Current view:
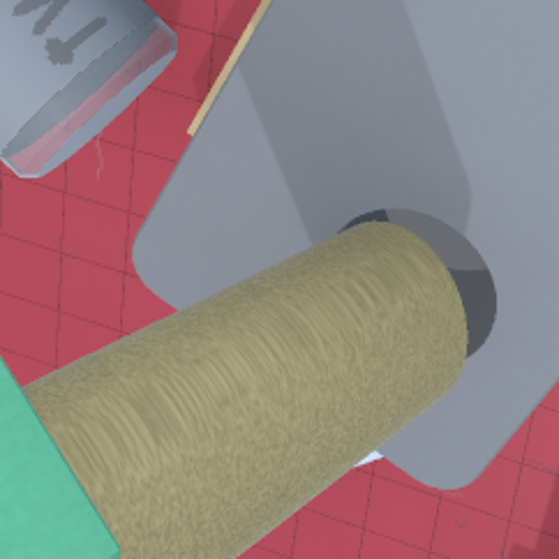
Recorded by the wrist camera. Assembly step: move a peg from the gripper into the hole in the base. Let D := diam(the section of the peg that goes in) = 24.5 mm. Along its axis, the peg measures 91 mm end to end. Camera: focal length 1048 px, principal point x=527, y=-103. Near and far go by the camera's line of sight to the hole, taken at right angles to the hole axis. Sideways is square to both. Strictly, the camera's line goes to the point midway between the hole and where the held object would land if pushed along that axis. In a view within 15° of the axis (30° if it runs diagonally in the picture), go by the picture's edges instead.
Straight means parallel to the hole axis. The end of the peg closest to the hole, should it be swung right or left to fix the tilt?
It should be swung left.
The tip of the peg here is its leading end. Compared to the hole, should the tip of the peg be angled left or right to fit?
Left.
